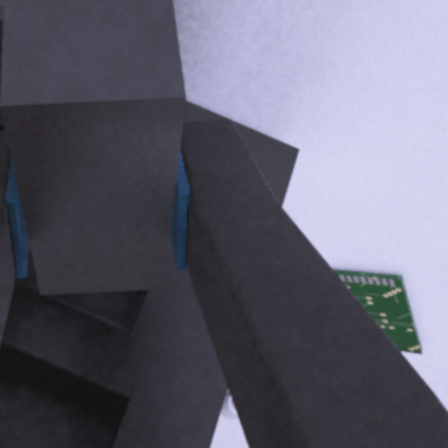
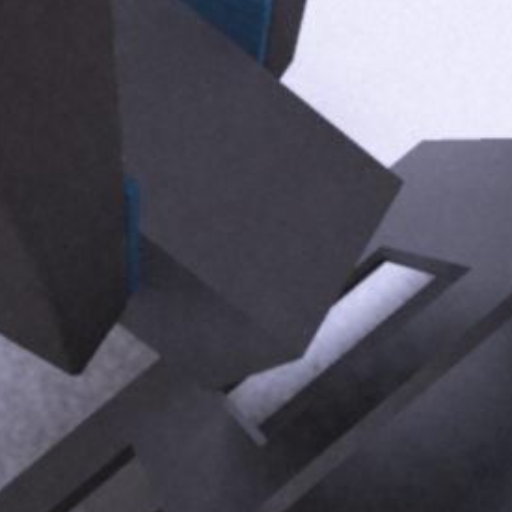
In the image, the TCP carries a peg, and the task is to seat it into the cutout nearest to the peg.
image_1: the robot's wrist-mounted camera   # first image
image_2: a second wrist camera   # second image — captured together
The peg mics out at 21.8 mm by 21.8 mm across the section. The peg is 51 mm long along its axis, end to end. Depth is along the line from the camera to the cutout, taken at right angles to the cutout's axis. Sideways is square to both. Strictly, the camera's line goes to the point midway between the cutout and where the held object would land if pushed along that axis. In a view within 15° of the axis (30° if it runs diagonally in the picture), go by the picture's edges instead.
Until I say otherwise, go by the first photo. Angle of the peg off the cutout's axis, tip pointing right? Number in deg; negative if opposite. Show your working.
Tip at (99, 238)
50 mm back along its center line: (90, 42)
If it were straight, that would be at (172, 77)
The difference has a component of 89.5 px left
At about 7.98 px/mm, that's 89.5 / 7.98 = 11.2 mm
Its rear end leans asin(11.2 / 50) = 13° that way, so its tip points right
=> +13
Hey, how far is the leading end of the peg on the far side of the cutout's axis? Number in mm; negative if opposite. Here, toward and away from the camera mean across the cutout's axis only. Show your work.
The first photo: tip at (99, 238), cutout at (92, 246)
The second photo: tip at (301, 291), cutout at (327, 334)
Let g be the gap along the axis, d the offset away from the first photo's camera, and s the offset to the right in the first photo
s ≈ 0.6 mm
In the first photo it looks 1.9 mm out along the axis: 0.43 g + 0.9 d = 1.9
In the second photo it looks 5.1 mm out along the axis: 0.96 g + 0.29 d + 0.03 s = 5.1
Solving: g = 5.4 mm, d = -0.5 mm
=> -0.5
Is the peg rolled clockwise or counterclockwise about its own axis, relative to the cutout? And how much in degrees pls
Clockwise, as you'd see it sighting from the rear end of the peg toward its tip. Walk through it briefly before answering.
Across its tip, its midline runs from (40, 241) to (159, 235)
Matched to the cutout, that would run from (45, 221) to (156, 256)
So it's rolled about 23° counterclockwise
=> Counterclockwise, 23°
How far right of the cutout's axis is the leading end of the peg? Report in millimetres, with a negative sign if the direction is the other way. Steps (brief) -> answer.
Tip at (99, 238), cutout at (92, 246)
Gap along the axis ≈ 5.4 mm
Pushed straight in, it lands at (94, 249)
Its miss has a component of 3.2 px right
Scale that way ≈ 5.26 px/mm
Offset = 3.2 / 5.26 = 0.6 mm
=> +0.6
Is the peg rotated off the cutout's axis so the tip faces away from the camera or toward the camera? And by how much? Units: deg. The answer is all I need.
Toward, 1°
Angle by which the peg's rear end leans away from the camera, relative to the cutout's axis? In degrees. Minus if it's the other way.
+1
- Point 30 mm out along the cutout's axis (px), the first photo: (125, 170)
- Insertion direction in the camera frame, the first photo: [-0.18, 0.44, 0.88]
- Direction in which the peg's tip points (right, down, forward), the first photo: [0.03, 0.53, 0.85]
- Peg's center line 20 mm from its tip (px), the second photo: (148, 170)
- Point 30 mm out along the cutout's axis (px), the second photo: (146, 106)
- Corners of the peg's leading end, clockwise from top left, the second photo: (300, 238), (404, 181), (302, 358), (206, 391)
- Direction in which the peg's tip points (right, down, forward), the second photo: [0.78, 0.61, 0.11]
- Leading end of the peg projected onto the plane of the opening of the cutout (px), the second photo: (333, 331)
